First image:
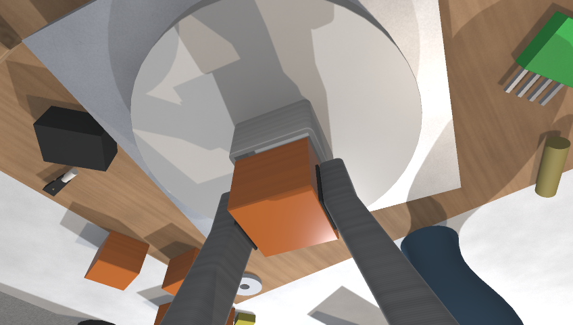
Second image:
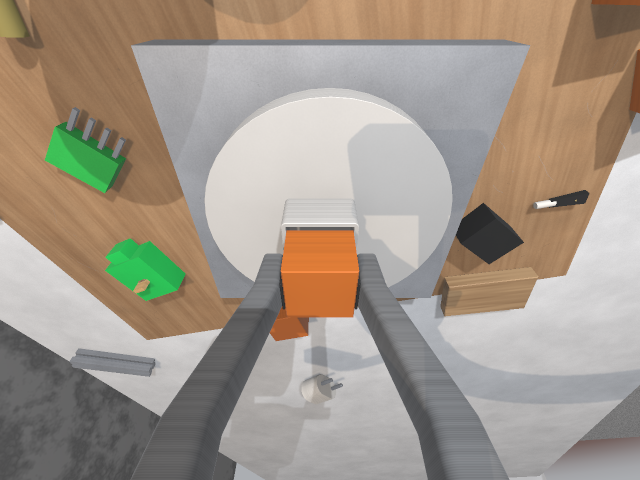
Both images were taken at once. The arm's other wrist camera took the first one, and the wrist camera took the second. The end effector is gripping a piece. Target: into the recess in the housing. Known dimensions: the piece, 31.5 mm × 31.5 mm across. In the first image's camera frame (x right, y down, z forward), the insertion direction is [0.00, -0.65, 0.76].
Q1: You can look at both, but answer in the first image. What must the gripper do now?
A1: It's lined up and straight, so slide it straight in.
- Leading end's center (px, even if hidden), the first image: (285, 175)
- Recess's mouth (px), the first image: (285, 173)
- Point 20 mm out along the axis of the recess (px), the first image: (285, 208)
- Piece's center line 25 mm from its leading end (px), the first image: (285, 221)
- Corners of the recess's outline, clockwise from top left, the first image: (233, 157), (307, 132), (333, 187), (267, 206)
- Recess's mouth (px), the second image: (319, 252)
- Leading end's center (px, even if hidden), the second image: (319, 254)
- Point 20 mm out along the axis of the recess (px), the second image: (319, 282)
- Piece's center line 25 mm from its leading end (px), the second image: (319, 293)
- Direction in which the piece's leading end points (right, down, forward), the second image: [0.00, -0.65, 0.76]
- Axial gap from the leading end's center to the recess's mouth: 0.14 cm
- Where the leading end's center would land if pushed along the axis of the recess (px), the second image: (319, 252)
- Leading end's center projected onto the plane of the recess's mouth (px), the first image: (285, 173)
